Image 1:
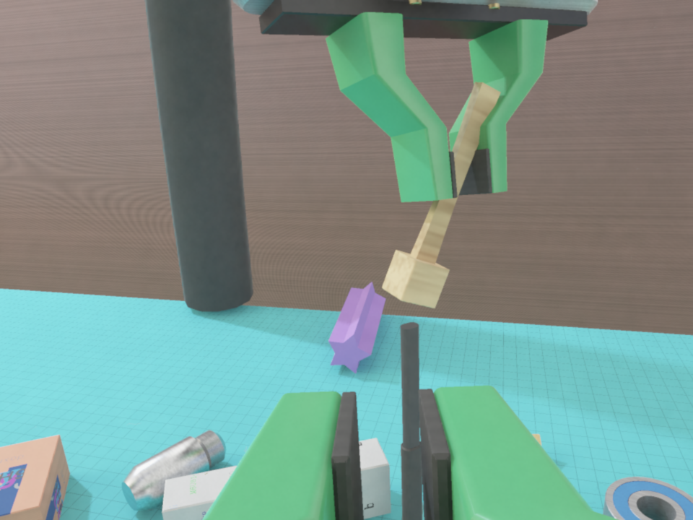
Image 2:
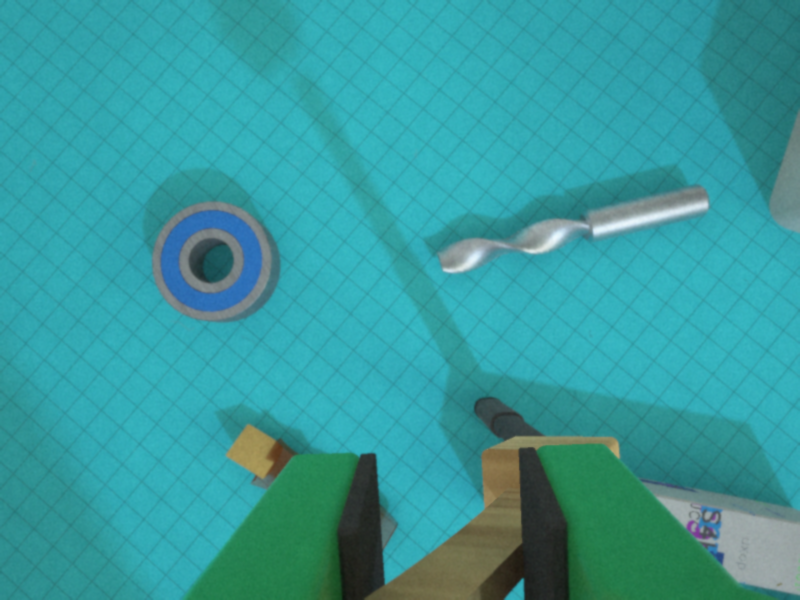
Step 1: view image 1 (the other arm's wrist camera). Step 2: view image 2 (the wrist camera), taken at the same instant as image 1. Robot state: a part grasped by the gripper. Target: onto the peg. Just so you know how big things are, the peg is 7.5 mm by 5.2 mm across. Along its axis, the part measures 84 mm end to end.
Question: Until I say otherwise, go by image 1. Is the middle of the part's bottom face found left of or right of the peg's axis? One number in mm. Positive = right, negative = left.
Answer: -0.4
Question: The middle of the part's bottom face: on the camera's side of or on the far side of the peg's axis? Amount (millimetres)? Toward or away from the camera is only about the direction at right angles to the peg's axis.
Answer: 1.0 mm to the far side
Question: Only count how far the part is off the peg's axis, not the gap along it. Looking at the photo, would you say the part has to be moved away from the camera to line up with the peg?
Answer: No
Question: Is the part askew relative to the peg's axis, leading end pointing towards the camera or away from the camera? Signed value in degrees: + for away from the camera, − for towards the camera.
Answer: -13
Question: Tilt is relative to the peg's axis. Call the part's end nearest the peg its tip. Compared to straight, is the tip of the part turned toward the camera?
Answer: Yes
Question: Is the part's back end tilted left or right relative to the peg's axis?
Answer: Right
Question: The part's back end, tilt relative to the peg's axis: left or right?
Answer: Right
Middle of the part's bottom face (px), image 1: x=408, y=298
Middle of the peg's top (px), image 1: x=409, y=325
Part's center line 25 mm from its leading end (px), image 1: x=431, y=237
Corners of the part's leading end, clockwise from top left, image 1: x=380, y=287, x=414, y=295, x=435, y=308, x=401, y=301
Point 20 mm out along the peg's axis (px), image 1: x=408, y=278
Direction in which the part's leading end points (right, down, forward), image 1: [-0.33, 0.93, 0.14]
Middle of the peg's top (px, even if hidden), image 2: x=552, y=463
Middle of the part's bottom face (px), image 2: x=566, y=483
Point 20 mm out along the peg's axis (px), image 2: x=580, y=488
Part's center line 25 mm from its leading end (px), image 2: x=526, y=519
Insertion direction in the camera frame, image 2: [0.03, 0.07, 1.00]
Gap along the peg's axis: 11.3 mm
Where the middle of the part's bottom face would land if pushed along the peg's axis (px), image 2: x=551, y=469
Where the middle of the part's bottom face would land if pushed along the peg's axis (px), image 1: x=408, y=324
